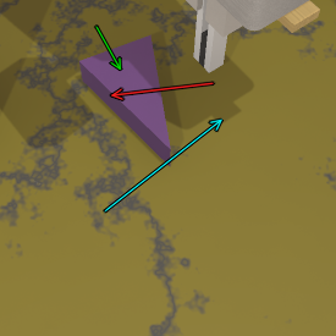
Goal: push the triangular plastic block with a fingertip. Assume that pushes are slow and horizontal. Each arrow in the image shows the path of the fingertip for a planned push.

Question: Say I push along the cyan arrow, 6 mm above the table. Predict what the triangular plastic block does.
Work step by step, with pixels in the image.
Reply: The push goes from (105, 210) to (221, 120).
In the image, it goes mostly right.
The center of mass is at (133, 89).
The push's line passes below the center of mass.
Pushing right, below the center of mass, turns it counterclockwise.
Answer: It slides, and turns counterclockwise by about 45° (seen from above).
